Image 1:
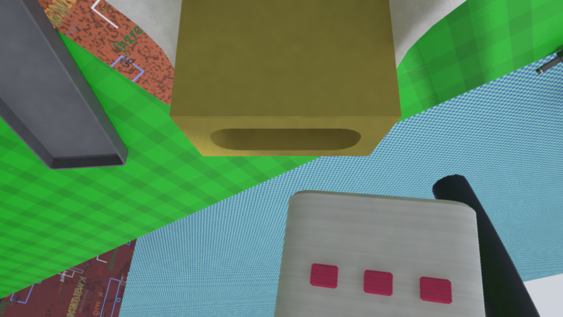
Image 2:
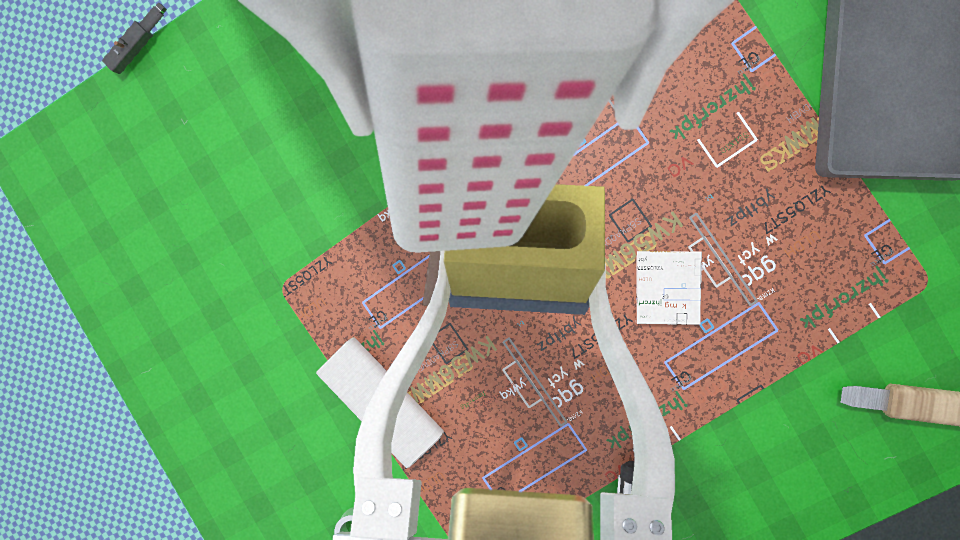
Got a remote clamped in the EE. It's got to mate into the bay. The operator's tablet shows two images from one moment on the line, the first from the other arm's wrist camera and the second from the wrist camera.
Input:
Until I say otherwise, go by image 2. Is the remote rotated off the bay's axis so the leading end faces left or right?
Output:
Left
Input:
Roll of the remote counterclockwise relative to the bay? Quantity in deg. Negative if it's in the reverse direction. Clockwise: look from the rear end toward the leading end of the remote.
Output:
9.7
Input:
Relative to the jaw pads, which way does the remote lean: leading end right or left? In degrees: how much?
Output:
Left, 7.8°
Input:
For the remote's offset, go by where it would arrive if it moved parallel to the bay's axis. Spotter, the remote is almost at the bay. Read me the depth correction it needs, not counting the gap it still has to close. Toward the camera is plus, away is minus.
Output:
-8.3 mm
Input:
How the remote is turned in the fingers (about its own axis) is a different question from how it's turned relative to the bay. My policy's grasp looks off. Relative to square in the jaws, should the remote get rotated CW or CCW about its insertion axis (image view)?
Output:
CW
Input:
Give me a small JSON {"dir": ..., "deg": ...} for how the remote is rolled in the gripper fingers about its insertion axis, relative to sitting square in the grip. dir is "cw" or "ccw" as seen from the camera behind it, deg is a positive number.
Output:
{"dir": "ccw", "deg": 4.9}
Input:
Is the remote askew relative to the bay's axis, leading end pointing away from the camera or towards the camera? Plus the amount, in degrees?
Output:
Away, 6.2°
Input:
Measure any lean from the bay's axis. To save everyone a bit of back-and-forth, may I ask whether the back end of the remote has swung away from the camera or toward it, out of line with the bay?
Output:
Toward
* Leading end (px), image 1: (376, 204)
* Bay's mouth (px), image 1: (285, 140)
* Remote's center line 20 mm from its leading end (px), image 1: (373, 300)
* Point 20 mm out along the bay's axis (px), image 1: (285, 215)
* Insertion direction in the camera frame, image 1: [0.00, -0.96, 0.29]
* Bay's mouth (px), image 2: (525, 222)
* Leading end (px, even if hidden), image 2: (459, 223)
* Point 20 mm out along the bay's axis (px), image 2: (529, 195)
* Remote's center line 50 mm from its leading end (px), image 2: (474, 152)
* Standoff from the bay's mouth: 18.6 mm
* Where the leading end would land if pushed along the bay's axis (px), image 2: (462, 245)
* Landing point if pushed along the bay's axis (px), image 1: (370, 127)
